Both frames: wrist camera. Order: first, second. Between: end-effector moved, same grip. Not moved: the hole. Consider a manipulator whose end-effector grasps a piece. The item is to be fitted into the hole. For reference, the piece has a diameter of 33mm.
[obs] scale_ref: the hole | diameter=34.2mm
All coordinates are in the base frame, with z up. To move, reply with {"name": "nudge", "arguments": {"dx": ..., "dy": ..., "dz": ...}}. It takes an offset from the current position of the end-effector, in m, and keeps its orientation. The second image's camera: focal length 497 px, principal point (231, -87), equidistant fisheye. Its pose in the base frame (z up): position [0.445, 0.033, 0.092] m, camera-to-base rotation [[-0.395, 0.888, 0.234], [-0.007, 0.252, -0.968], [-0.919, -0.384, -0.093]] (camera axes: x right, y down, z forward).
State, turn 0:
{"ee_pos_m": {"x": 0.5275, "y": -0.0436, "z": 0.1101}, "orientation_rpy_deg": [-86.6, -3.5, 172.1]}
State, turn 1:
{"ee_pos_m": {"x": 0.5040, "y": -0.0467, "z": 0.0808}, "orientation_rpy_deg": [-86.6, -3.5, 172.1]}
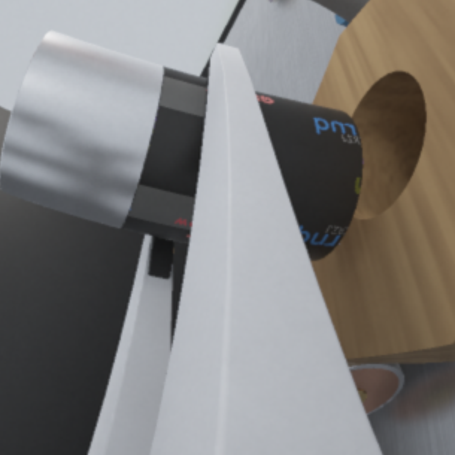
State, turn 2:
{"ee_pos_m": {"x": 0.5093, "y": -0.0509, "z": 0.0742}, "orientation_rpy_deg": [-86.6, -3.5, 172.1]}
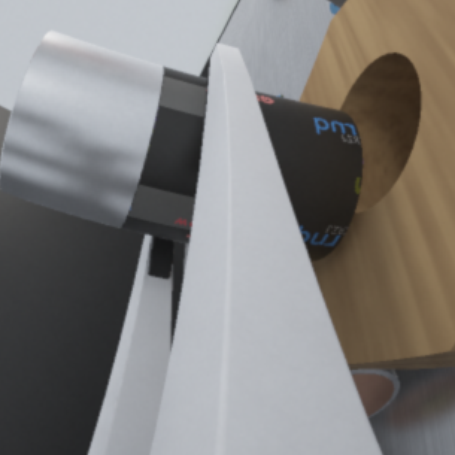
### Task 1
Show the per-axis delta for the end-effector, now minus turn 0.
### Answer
{"x": -0.0182, "y": -0.0073, "z": -0.0359}
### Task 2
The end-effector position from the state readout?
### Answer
{"x": 0.5093, "y": -0.0509, "z": 0.0742}
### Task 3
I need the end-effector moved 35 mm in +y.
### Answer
{"name": "nudge", "arguments": {"dx": 0.0000, "dy": 0.0350, "dz": 0.0000}}
